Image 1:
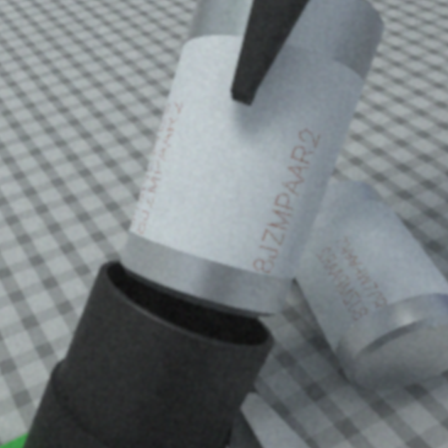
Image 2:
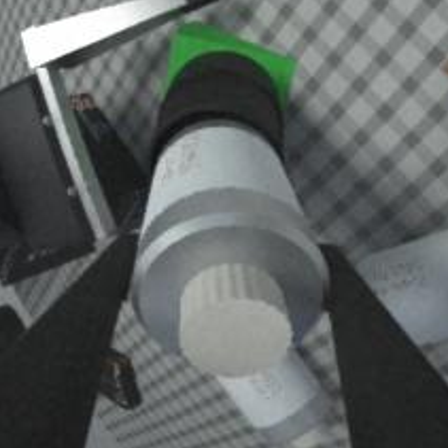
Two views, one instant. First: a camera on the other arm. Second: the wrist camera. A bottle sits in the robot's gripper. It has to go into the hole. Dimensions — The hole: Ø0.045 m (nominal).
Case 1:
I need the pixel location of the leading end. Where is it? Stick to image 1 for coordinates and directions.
(196, 290)

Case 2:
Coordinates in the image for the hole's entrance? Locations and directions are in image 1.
(186, 299)

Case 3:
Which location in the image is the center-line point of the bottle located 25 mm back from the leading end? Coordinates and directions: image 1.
(227, 197)

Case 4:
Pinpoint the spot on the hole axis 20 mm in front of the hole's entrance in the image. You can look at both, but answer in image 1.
(218, 229)

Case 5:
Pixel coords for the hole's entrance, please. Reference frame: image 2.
(214, 170)

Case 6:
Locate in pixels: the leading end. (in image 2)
(218, 177)

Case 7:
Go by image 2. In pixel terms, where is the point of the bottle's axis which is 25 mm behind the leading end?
(221, 210)

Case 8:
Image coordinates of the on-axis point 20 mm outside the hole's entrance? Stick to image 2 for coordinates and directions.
(210, 200)

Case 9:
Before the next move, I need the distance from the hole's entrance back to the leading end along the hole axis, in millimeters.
3.0

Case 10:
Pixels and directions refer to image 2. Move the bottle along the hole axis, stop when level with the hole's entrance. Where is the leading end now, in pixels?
(219, 173)

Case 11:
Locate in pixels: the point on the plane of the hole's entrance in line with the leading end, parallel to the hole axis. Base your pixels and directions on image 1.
(192, 300)

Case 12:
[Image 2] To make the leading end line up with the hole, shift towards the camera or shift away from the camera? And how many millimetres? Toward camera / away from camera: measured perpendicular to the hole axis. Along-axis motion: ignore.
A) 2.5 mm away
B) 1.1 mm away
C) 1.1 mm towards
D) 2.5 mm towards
C

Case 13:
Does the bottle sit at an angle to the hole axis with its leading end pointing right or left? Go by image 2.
left

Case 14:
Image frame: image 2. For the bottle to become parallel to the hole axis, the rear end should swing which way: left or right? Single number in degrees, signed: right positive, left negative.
-4

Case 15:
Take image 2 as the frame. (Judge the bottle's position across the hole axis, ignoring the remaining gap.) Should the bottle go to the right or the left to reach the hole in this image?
The left

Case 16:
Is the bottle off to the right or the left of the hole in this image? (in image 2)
The right

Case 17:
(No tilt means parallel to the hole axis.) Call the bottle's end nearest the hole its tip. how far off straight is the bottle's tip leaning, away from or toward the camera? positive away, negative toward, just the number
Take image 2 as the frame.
+7°

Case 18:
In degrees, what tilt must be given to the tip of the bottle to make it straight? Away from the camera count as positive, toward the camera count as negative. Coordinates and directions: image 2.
-7°
